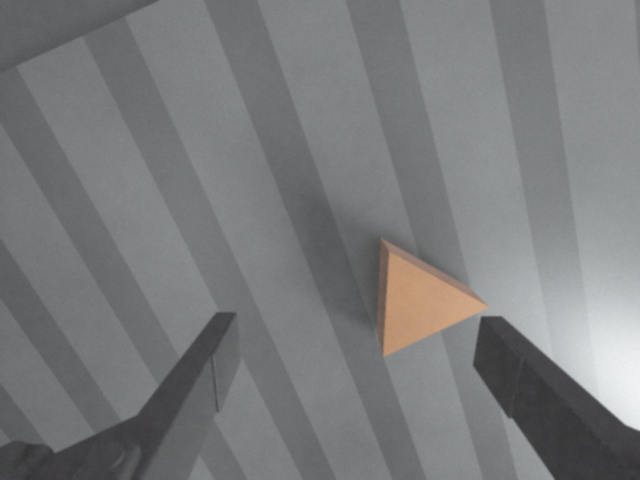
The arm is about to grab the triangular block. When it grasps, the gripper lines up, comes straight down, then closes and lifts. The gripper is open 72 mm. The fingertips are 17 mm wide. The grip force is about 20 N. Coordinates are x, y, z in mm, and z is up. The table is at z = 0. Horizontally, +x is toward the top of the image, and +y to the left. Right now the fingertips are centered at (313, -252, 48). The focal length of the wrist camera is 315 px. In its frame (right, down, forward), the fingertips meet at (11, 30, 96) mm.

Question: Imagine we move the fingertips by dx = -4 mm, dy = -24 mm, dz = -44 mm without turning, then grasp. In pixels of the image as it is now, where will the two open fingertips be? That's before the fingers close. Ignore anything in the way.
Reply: (319, 287) and (484, 289)

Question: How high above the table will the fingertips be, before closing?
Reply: 4 mm

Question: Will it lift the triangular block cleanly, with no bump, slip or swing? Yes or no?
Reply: Yes
